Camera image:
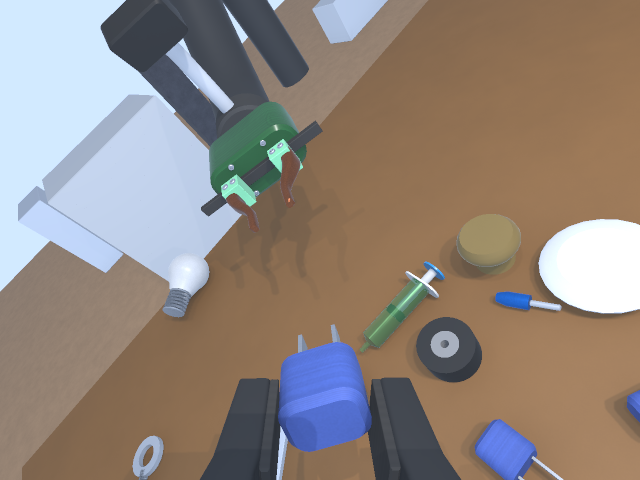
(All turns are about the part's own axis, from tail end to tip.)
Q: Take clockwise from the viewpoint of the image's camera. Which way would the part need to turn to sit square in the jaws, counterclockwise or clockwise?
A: Clockwise
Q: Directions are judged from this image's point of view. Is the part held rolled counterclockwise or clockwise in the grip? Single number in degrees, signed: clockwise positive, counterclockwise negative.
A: -19
